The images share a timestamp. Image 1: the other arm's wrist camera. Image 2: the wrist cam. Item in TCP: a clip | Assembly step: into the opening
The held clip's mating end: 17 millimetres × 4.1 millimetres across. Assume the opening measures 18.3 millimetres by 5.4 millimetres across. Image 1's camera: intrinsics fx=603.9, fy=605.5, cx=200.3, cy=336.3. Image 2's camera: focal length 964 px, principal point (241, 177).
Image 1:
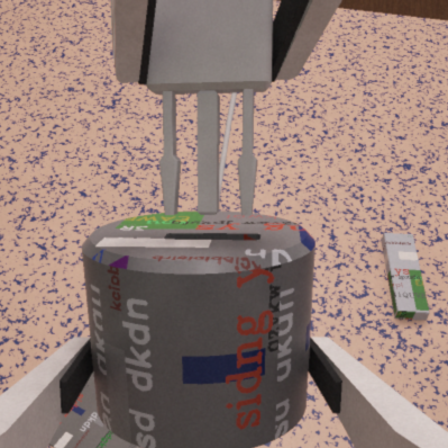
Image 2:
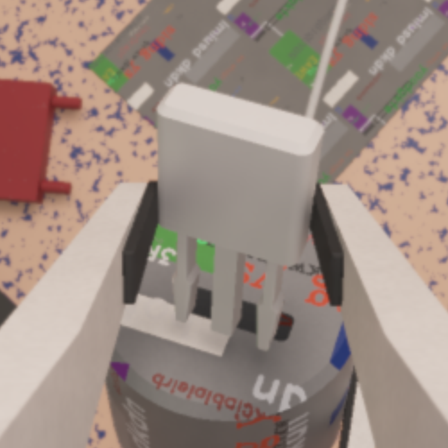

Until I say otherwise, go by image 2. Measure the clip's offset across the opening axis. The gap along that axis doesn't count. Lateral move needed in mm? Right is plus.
2.0 mm
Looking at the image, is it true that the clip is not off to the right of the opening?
Yes
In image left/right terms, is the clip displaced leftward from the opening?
Yes
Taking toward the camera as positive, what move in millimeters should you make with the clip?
-5.7 mm
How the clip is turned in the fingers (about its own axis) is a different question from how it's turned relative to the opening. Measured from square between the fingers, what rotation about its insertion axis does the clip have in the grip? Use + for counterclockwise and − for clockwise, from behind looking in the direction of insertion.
-21°
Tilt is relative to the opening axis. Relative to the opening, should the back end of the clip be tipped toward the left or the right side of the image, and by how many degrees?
Toward the left side, 2 degrees
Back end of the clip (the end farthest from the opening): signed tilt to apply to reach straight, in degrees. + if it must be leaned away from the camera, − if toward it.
-7°
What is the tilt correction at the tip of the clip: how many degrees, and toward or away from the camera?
7° away from the camera
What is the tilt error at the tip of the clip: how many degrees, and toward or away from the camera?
7° toward the camera
